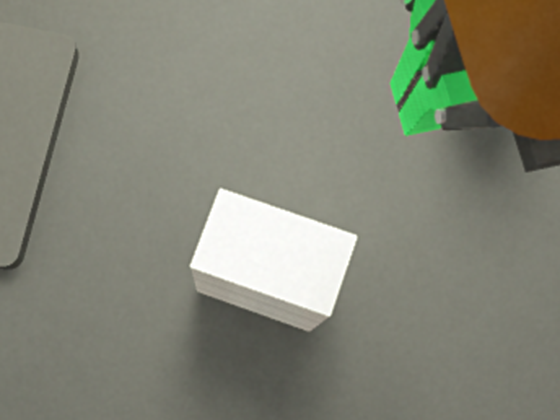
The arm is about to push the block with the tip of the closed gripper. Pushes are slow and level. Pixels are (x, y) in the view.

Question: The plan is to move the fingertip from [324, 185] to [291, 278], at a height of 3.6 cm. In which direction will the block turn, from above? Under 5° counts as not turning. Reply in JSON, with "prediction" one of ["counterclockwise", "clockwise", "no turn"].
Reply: {"prediction": "clockwise"}

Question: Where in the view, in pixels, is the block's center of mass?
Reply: [268, 266]
